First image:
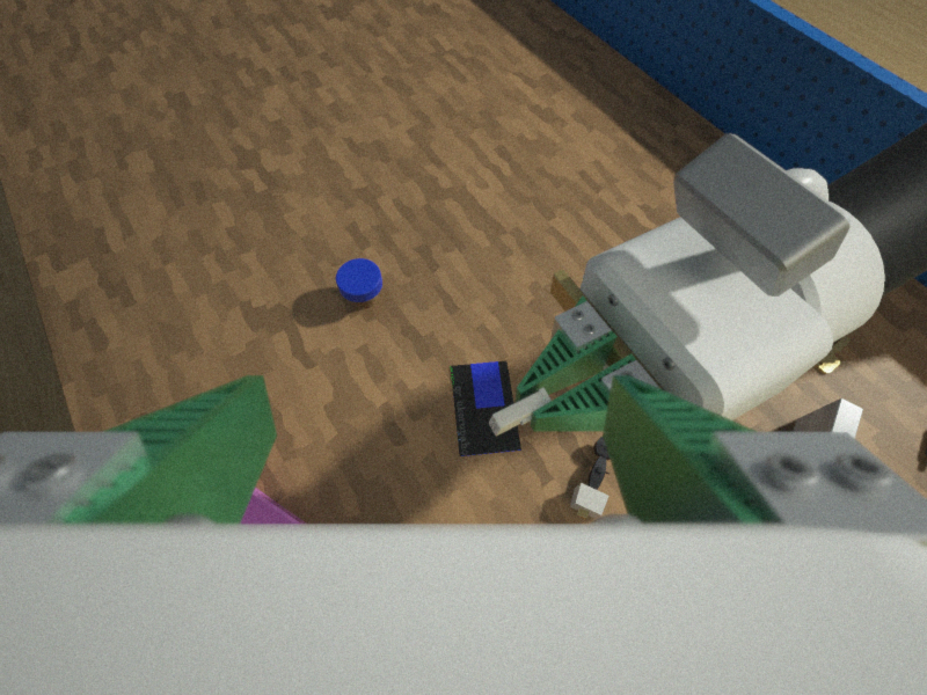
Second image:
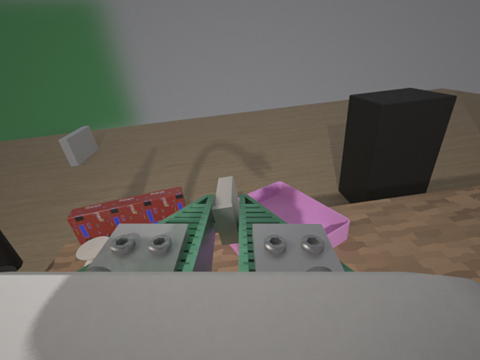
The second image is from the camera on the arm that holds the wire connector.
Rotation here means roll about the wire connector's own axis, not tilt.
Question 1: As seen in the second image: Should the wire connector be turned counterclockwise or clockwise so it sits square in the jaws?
Clockwise
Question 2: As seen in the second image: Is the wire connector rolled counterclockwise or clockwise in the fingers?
Counterclockwise
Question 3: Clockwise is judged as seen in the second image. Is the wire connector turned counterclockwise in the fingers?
Yes
